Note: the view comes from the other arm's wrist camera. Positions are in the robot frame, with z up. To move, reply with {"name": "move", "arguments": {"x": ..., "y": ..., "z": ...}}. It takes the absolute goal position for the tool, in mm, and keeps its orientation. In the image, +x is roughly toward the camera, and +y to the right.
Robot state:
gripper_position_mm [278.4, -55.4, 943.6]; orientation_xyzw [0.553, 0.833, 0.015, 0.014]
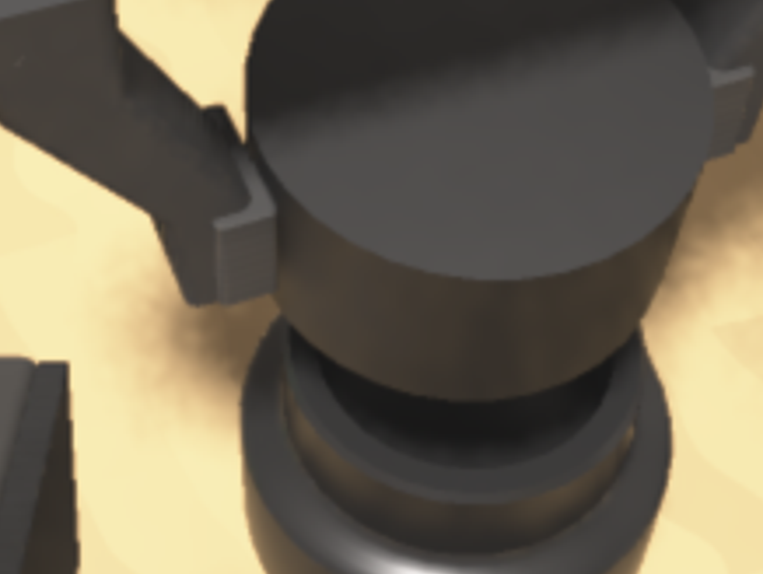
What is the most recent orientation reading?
[0.553, 0.833, 0.015, 0.014]
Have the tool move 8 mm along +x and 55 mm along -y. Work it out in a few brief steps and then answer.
Now at [278.4, -55.4, 943.6]
Move by [8.0, -55.0, 0.0]
x: 278.4 + 8.0 = 286.4
y: -55.4 - 55.0 = -110.4
z: 943.6 + 0.0 = 943.6
Answer: {"name": "move", "arguments": {"x": 286.4, "y": -110.4, "z": 943.6}}
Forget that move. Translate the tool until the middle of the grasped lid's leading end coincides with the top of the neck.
{"name": "move", "arguments": {"x": 283.8, "y": -52.9, "z": 921.4}}
